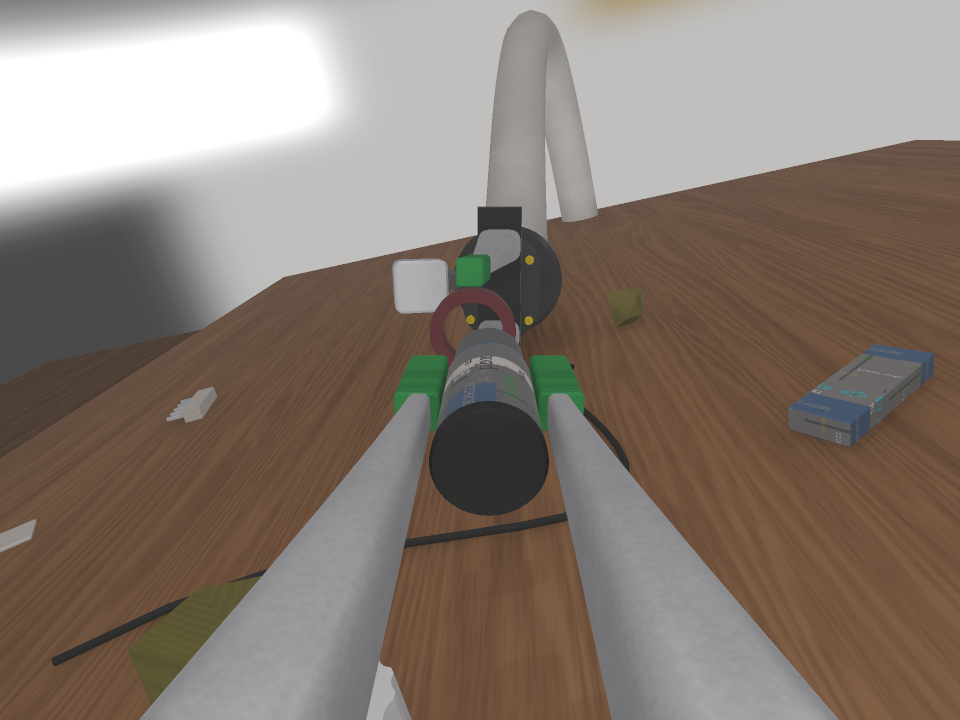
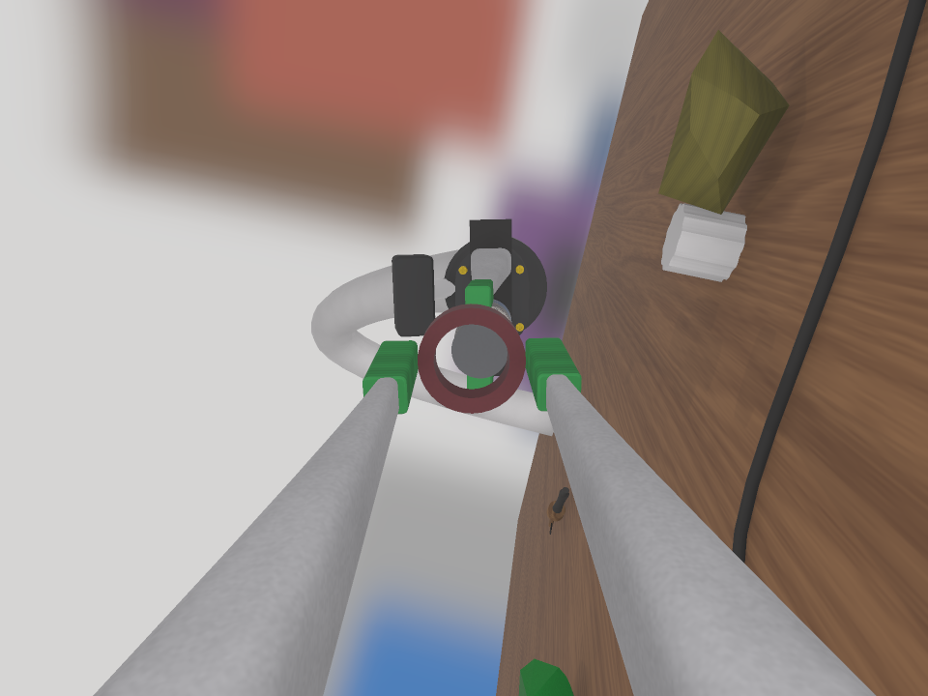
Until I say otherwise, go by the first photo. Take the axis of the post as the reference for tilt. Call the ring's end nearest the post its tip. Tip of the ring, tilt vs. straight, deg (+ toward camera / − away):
4°

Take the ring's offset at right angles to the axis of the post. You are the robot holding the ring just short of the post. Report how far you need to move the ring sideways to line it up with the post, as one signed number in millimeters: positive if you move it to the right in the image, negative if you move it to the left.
+5 mm

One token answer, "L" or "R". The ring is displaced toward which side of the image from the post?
L
